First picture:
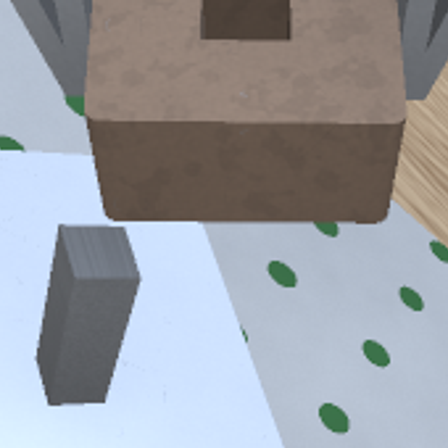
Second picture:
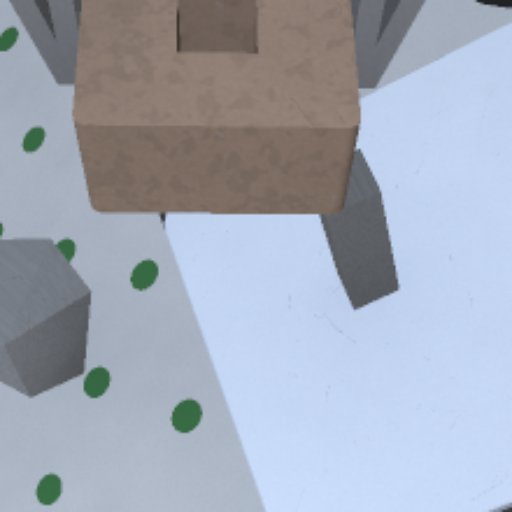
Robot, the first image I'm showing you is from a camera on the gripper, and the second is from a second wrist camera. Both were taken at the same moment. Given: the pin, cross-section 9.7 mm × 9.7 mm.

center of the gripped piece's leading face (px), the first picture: [246, 118]
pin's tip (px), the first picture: [100, 251]
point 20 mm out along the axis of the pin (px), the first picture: [127, 132]
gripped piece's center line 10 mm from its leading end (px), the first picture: [245, 45]
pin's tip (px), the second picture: [343, 182]
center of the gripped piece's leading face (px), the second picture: [217, 119]
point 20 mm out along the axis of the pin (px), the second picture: [319, 90]
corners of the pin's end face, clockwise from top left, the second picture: [306, 174], [359, 148], [380, 190], [326, 217]
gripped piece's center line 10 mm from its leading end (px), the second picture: [217, 56]
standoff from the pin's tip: 23.5 mm
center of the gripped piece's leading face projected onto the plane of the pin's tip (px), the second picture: [260, 221]
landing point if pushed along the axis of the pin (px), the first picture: [198, 254]
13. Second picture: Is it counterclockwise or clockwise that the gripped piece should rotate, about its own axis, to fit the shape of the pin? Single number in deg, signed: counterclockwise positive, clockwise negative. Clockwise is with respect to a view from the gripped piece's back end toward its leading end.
+17
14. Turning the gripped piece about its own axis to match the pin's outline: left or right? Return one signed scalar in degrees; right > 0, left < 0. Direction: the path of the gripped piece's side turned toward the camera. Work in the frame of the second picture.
+17
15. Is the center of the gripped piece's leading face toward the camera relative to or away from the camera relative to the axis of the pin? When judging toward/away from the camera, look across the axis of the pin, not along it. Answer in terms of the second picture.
toward
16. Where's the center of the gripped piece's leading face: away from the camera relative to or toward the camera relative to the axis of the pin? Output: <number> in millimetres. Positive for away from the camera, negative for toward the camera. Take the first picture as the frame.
+6.7
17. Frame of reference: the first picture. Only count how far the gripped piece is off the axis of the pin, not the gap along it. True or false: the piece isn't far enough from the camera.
False
